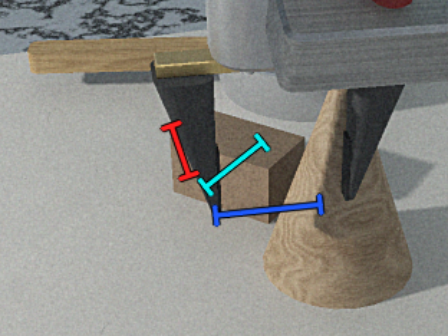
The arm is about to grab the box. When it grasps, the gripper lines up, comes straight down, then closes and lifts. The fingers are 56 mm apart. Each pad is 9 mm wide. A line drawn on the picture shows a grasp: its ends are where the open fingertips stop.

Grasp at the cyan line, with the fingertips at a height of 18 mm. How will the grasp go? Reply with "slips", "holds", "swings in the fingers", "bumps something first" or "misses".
holds
